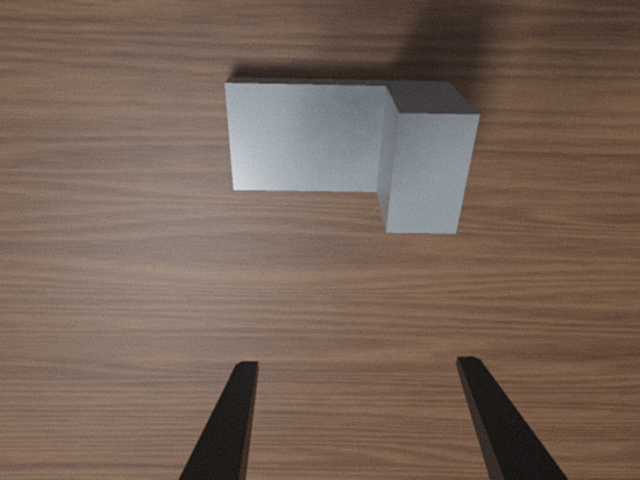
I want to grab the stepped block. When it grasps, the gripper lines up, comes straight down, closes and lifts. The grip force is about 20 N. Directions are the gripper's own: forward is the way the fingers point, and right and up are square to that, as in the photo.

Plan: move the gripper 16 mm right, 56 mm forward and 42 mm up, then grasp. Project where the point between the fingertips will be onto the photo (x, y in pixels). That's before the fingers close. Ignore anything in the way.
(391, 171)

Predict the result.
It's held firmly, and lifts cleanly.
